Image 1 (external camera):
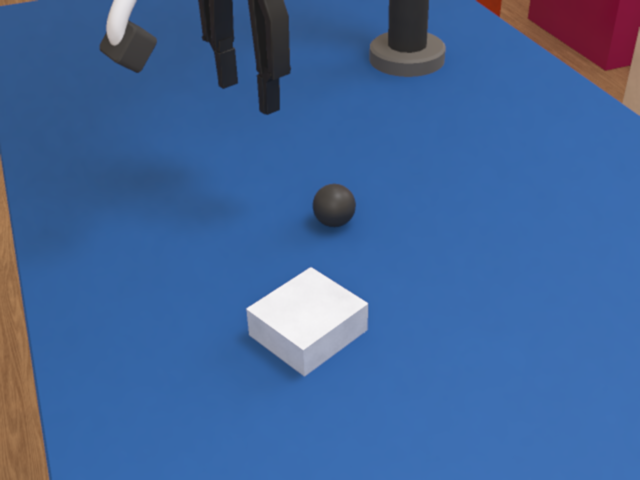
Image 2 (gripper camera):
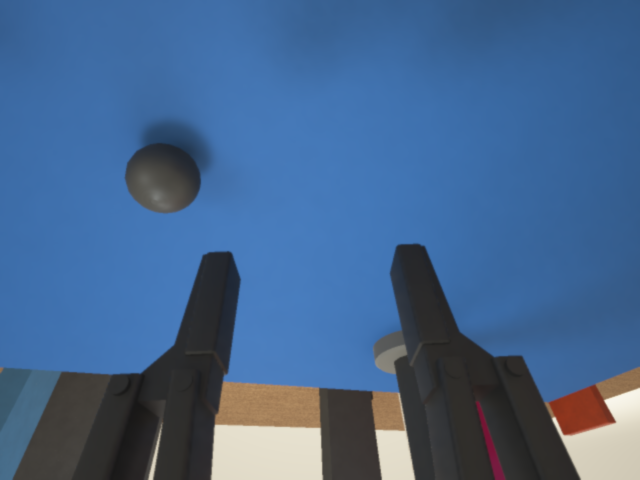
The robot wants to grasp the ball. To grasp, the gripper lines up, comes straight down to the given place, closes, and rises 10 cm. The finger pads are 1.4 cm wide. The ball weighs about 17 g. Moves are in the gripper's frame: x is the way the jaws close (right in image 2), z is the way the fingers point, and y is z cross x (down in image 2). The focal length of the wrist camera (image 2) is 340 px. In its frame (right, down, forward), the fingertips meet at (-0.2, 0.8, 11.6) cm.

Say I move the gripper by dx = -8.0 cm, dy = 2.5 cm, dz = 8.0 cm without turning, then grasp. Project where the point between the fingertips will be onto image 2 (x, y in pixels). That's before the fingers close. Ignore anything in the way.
(164, 180)

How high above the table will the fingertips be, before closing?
2.3 cm

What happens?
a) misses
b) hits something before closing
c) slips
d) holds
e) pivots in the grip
d
